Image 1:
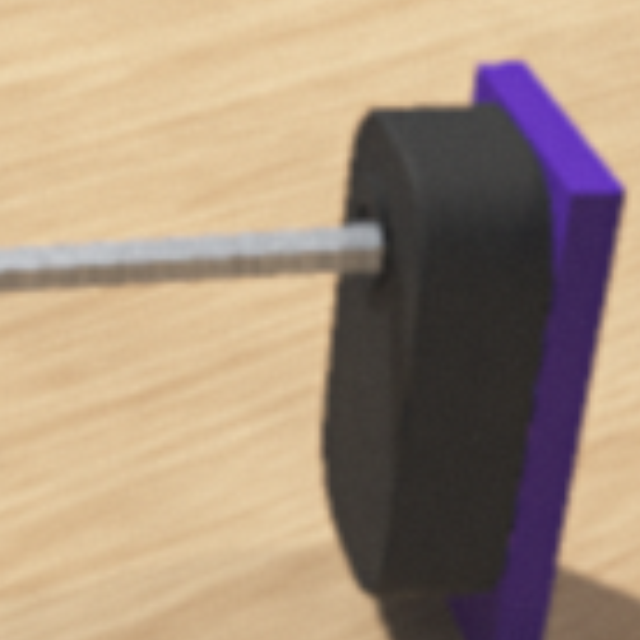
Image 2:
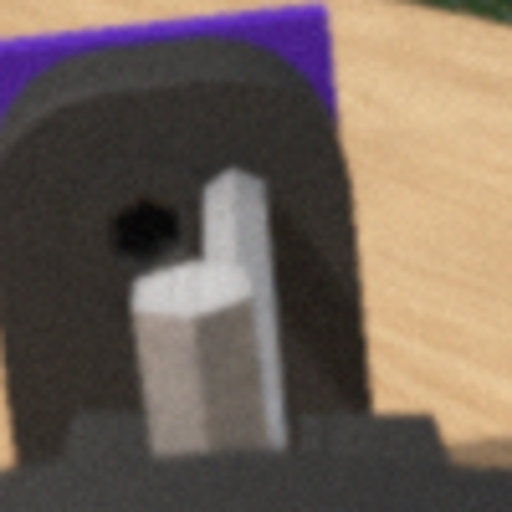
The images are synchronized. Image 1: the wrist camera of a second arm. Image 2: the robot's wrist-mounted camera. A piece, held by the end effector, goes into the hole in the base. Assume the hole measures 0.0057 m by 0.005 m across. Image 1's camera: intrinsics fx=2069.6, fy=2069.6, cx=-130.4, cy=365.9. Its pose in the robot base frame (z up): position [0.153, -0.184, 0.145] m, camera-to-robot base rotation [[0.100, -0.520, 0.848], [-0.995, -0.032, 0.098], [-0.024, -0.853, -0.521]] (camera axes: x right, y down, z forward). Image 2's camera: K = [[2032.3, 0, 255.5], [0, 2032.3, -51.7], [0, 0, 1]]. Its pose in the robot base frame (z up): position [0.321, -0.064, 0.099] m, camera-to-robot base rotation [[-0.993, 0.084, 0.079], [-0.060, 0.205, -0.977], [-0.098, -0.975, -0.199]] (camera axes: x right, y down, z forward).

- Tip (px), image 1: (380, 247)
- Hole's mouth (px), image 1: (363, 233)
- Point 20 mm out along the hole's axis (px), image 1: (167, 241)
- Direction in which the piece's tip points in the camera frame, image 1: [1.00, -0.06, -0.06]
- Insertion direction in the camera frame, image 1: [1.00, -0.04, 0.02]
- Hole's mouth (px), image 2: (147, 235)
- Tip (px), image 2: (235, 198)
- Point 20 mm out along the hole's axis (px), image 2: (155, 332)
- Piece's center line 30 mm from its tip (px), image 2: (244, 374)
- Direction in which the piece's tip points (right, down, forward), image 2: [-0.03, -0.25, 0.97]
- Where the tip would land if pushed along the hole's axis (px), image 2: (235, 197)
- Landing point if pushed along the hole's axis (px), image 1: (383, 247)
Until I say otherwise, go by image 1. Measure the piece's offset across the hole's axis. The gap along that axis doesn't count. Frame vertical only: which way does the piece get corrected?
Toward the top
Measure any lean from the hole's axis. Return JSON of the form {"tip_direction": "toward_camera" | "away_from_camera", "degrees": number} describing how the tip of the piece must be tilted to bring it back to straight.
{"tip_direction": "away_from_camera", "degrees": 4}
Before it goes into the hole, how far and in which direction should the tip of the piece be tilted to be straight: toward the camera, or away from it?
4° away from the camera
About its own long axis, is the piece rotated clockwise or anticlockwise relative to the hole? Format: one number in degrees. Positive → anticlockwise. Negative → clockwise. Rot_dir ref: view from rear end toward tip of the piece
1
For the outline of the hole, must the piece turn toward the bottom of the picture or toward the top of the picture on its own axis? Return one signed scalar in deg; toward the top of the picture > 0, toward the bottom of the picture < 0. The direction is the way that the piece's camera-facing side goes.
-1
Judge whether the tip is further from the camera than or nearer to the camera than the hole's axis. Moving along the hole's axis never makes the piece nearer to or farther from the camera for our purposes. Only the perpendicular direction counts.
Nearer
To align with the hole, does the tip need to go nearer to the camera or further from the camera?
Further
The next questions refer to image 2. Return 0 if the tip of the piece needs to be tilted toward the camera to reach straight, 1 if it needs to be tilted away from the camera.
1
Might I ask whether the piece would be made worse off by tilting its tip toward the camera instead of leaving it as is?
Yes
